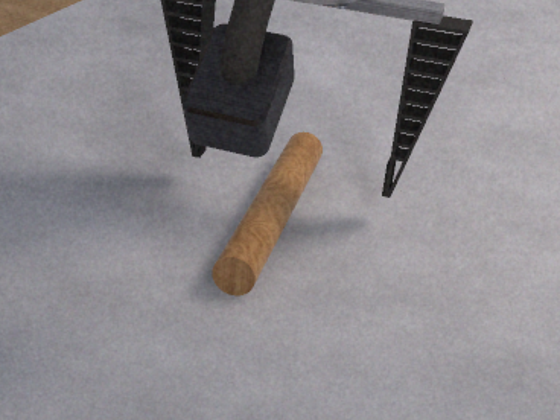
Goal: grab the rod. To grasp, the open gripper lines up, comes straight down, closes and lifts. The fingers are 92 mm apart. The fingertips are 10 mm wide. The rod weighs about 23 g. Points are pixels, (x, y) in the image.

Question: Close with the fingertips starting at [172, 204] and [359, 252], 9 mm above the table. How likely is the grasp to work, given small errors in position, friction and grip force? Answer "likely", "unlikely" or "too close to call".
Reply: likely
